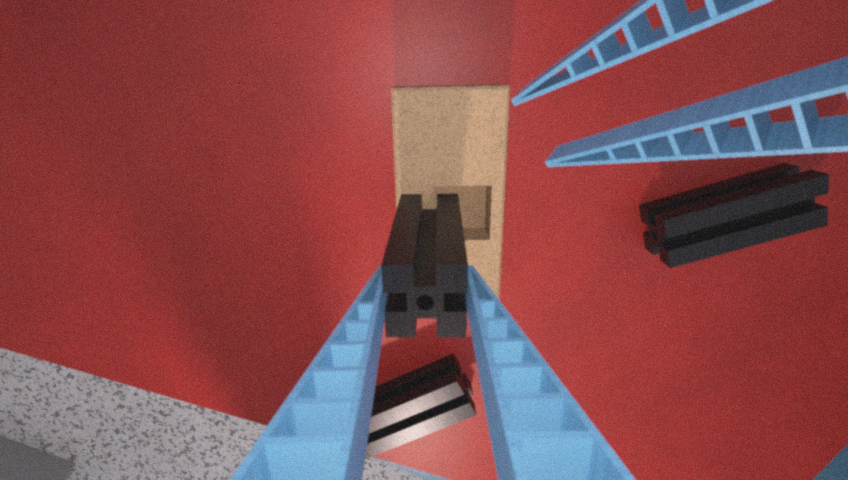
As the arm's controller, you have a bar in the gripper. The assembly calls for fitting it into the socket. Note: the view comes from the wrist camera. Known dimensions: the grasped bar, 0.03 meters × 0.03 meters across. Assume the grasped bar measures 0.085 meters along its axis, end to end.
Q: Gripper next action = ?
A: Swing the bar's back end 2° to the right, pivoting on its tip. Move the bar 1.78 cm to the right. Then slide it straight in.
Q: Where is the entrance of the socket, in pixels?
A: x=462, y=213
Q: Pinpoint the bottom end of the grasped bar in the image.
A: x=429, y=220
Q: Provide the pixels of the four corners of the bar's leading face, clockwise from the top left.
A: x=400, y=194, x=458, y=193, x=457, y=246, x=403, y=246
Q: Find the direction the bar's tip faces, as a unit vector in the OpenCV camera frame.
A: [0.03, -0.39, 0.92]
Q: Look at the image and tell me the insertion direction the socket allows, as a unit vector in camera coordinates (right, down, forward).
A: [-0.01, -0.36, 0.93]
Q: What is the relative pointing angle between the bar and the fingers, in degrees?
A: 3°
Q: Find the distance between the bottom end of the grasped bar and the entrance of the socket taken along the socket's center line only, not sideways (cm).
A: 0.11 cm
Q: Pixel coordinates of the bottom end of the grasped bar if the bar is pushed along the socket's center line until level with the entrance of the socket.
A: x=429, y=219
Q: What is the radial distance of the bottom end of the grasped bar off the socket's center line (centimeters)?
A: 1.78 cm
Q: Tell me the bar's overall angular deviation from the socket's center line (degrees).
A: 3°
